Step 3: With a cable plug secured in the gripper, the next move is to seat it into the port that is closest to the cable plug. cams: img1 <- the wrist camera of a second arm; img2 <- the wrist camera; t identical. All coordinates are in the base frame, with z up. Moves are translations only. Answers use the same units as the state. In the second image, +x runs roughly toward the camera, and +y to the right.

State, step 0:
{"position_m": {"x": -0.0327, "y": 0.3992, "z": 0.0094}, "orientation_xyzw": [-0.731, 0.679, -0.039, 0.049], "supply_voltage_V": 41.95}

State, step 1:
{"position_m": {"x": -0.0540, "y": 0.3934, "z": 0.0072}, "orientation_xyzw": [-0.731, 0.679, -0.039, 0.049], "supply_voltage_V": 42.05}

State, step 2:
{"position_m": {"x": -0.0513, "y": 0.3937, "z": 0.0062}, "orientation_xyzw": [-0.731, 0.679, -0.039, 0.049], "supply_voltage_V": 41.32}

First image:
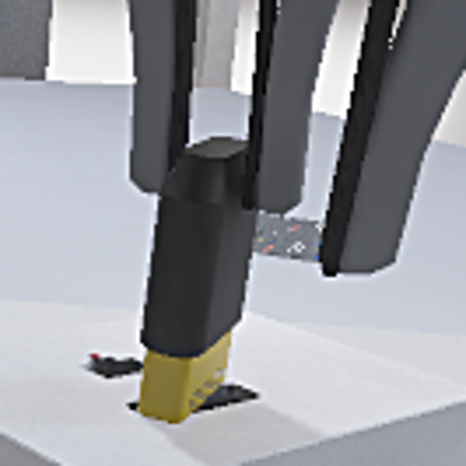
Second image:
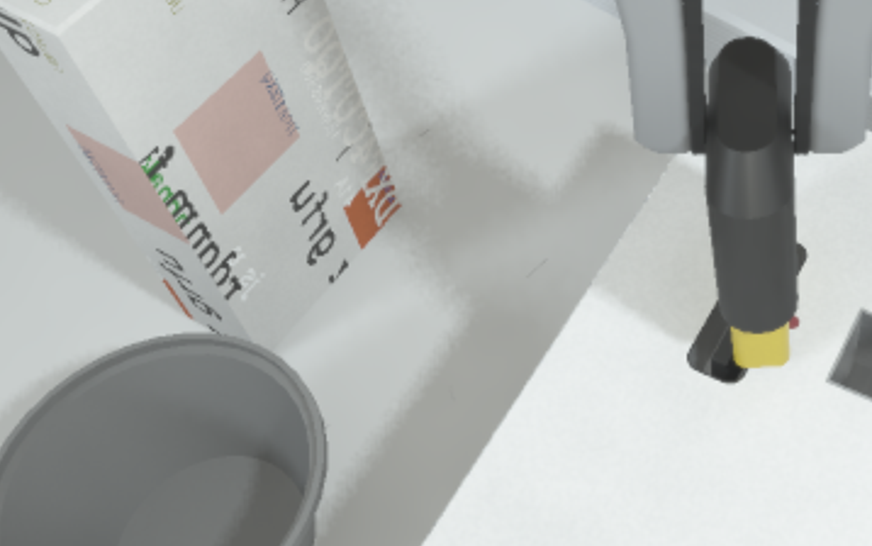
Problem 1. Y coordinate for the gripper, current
0.3937 m
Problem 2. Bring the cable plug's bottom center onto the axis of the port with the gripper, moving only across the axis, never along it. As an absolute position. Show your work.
Now at {"x": -0.0513, "y": 0.3937, "z": 0.0062}
Move by {"x": 0.0014, "y": -0.0017, "z": 0.0000}
x: -0.0513 + 0.0014 = -0.0499
y: 0.3937 - 0.0017 = 0.3920
z: 0.0062 + 0.0000 = 0.0062
Answer: {"x": -0.0499, "y": 0.3920, "z": 0.0062}
